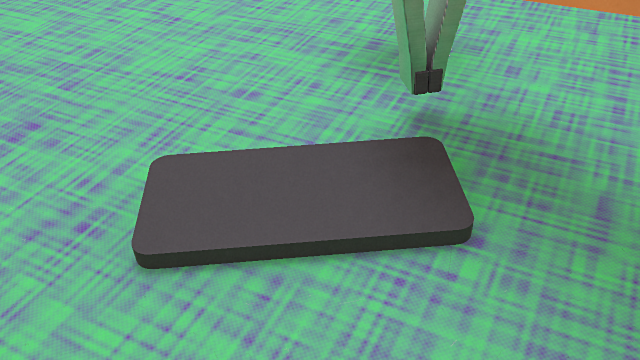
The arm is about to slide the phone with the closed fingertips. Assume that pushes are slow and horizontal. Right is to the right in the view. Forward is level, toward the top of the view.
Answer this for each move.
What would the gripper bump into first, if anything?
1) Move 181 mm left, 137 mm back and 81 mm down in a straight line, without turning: The phone
